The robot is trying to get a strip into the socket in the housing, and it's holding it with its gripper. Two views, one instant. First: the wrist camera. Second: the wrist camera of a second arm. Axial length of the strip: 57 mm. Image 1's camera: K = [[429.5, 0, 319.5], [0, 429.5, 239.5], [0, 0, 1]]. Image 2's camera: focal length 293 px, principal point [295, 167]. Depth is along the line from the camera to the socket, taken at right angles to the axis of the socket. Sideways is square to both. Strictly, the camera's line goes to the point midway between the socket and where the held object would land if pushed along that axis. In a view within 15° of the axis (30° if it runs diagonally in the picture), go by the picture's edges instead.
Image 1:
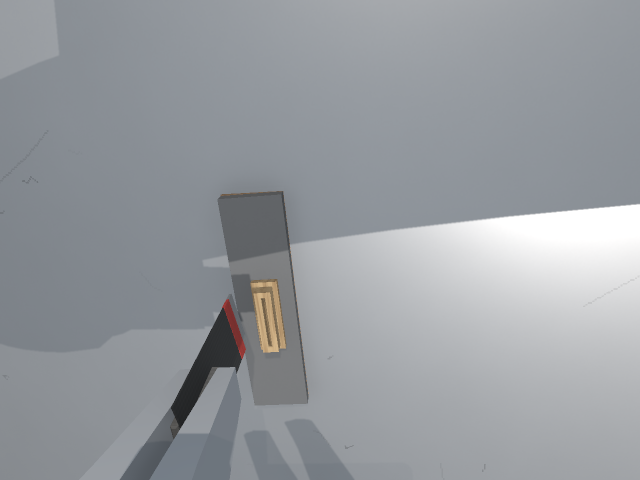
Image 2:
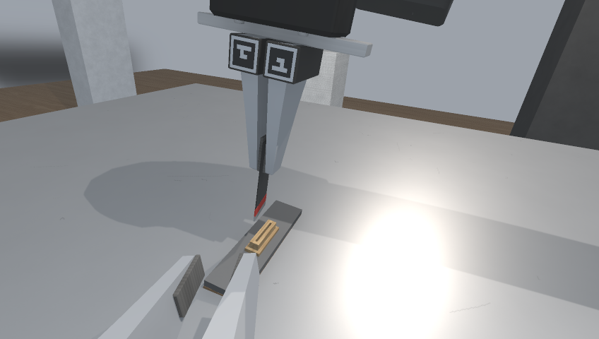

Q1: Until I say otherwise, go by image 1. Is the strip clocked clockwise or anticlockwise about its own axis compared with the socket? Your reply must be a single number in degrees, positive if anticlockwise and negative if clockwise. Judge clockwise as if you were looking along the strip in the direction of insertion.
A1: 8

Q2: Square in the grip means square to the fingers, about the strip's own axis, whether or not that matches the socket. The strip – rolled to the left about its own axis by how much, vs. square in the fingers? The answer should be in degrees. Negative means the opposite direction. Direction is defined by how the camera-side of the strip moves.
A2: 8

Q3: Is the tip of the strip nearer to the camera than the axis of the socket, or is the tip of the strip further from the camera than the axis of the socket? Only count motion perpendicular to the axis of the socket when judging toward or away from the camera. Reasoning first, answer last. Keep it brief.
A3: Image 1: leading end at [238, 319], socket at [266, 323]
Image 2: leading end at [259, 212], socket at [263, 231]
Let g be the gap along the axis, d the offset away from image 1's camera, and s the offset to the right in image 1
s ≈ -10.5 mm
In image 1 it looks 1.3 mm out along the axis: 0.55 g + 0.83 d + 0.05 s = 1.3
In image 2 it looks 12.5 mm out along the axis: 0.76 g - 0.43 d - 0.48 s = 12.5
Solving: g = 8.0 mm, d = -3.1 mm
Final answer: nearer

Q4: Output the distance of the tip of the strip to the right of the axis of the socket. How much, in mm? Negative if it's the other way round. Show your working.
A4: Leading end at [238, 319], socket at [266, 323]
Gap along the axis ≈ 8.0 mm
Pushed straight in, it lands at [243, 308]
Its miss has a component of 26.9 px to the left
Scale that way ≈ 2.55 px/mm
Offset = 26.9 / 2.55 = 10.5 mm
Final answer: -10.5
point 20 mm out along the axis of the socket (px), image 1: [257, 354]
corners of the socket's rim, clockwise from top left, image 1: [260, 298], [264, 298], [271, 346], [268, 347]
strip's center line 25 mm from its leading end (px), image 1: [221, 360]
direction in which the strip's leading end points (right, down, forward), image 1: [0.05, -0.36, 0.93]
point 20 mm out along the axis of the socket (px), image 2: [267, 207]
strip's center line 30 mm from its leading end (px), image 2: [264, 175]
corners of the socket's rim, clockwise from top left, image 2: [270, 222], [271, 223], [256, 241], [255, 240]
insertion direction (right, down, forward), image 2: [-0.16, 0.88, 0.45]
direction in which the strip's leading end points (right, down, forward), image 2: [-0.16, 0.88, 0.45]
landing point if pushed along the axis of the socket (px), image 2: [258, 221]

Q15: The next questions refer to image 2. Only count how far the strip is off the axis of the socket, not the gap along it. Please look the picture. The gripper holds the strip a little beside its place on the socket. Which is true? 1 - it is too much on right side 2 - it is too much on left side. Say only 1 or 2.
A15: 2

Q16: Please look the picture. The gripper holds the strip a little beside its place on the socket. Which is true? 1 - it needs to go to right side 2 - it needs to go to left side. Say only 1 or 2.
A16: 1
